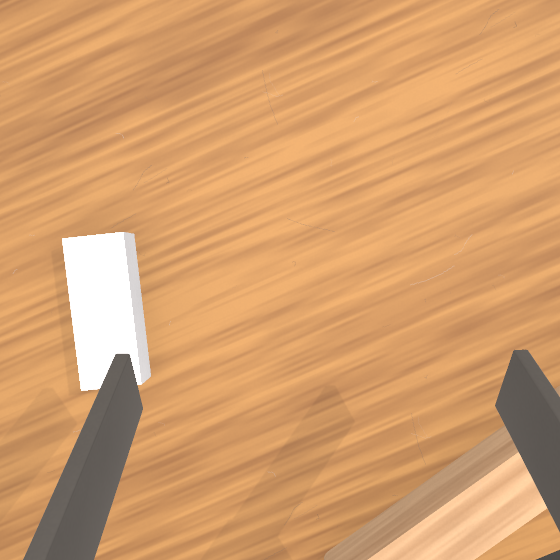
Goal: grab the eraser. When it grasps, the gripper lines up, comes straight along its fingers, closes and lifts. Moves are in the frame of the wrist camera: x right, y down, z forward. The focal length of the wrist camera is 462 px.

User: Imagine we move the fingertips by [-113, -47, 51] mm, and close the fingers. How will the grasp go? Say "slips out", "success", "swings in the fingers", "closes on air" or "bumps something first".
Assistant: slips out
